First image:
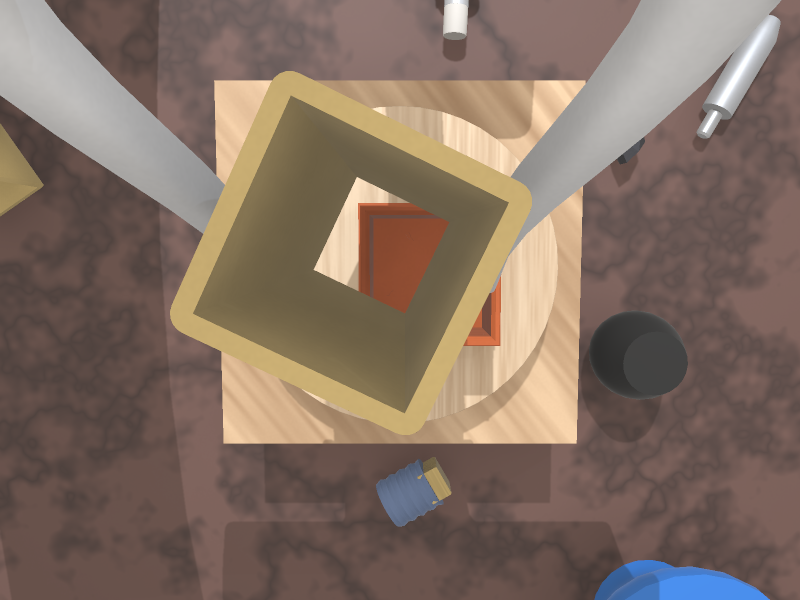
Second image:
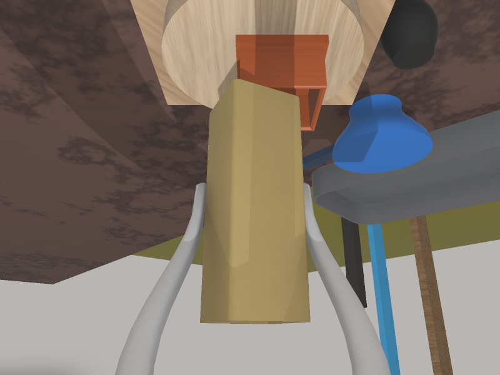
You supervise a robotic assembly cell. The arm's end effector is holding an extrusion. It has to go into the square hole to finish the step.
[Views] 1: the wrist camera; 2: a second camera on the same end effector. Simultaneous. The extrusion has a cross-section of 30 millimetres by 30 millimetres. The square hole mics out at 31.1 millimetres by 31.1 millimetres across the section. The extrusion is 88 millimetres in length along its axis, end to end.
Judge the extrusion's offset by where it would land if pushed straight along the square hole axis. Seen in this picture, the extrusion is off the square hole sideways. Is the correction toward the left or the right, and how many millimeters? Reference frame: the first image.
Toward the right, 12 mm

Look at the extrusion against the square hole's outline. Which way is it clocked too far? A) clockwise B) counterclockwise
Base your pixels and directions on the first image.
A

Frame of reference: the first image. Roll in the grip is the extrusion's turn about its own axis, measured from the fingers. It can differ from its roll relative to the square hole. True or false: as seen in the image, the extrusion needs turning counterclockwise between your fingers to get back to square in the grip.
True

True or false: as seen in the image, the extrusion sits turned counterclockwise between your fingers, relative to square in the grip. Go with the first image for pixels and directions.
False

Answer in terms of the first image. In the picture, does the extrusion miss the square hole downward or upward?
It misses upward in the picture.

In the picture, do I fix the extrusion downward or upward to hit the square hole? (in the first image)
Fix it downward in the picture.
